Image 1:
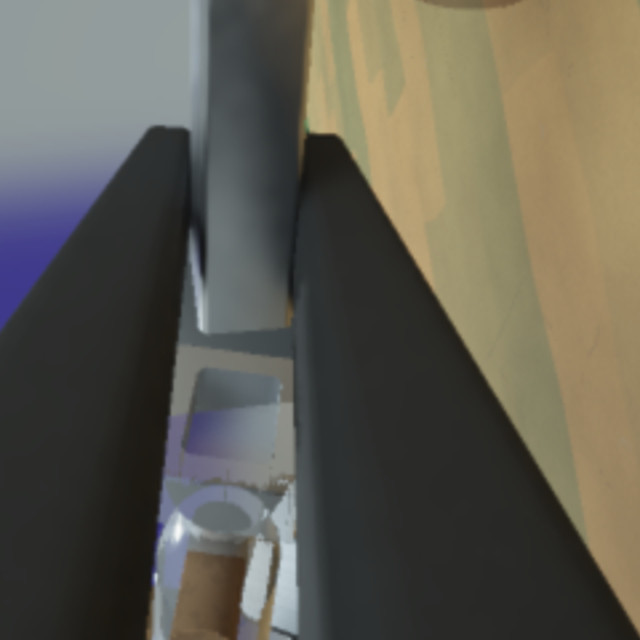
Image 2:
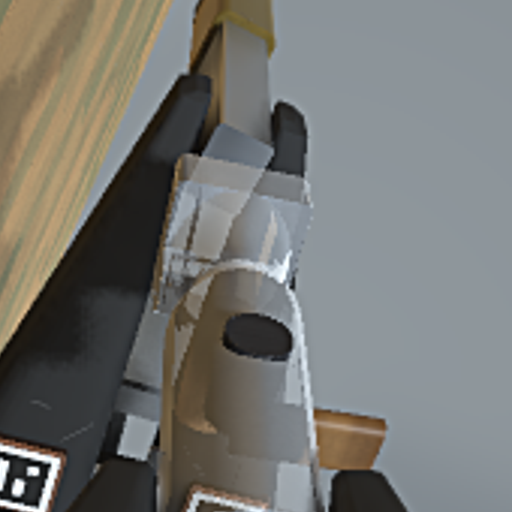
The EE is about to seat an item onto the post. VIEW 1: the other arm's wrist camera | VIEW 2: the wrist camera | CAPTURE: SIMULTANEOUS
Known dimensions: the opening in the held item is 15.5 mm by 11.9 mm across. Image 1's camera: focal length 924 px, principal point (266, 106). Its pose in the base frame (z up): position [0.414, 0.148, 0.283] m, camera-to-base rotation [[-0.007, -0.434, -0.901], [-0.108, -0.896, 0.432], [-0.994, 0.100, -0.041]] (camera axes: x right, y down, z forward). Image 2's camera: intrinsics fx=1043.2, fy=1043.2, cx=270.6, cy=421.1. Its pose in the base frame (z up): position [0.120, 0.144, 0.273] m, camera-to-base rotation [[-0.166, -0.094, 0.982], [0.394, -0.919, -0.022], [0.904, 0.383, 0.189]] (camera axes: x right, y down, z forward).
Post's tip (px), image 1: (238, 288)
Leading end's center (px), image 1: (233, 413)
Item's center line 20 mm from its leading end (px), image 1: (223, 512)
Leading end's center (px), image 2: (228, 231)
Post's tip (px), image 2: (229, 170)
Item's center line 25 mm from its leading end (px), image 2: (231, 326)
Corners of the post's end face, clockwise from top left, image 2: (220, 121), (276, 149), (237, 217), (182, 191)
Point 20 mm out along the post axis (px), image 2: (227, 223)
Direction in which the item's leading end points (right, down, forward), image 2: [-0.05, -0.66, 0.75]
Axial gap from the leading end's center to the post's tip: 22.0 mm
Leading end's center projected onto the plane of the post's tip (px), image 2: (229, 172)
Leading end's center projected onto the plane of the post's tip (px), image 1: (237, 290)
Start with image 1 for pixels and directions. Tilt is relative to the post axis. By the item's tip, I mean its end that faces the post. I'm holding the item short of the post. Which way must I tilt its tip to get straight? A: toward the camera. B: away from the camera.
A
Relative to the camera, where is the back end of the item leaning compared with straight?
Toward the camera
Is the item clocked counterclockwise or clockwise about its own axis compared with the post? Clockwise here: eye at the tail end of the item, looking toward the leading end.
Counterclockwise
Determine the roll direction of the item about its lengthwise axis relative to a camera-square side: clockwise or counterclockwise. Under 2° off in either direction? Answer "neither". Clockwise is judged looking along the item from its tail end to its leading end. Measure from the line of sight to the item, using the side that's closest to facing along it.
Counterclockwise
